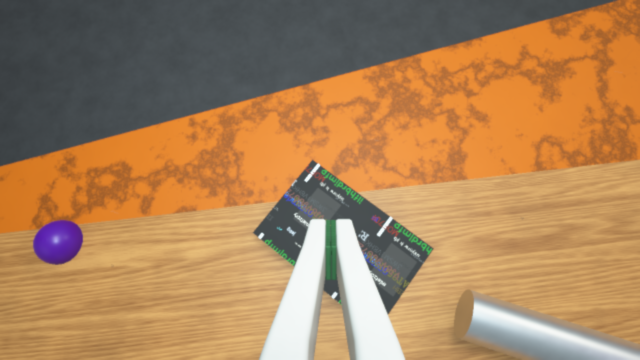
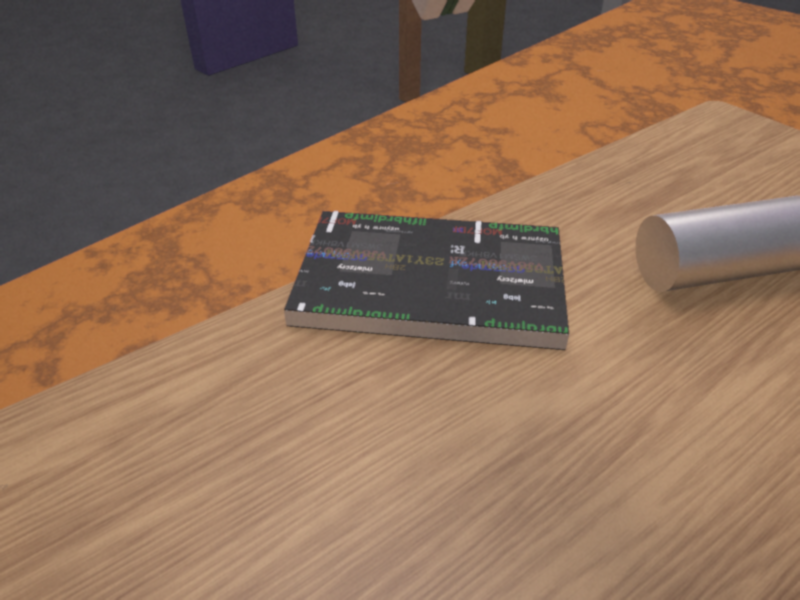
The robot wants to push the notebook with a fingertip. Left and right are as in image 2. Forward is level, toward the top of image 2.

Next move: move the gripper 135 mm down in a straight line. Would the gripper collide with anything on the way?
Yes
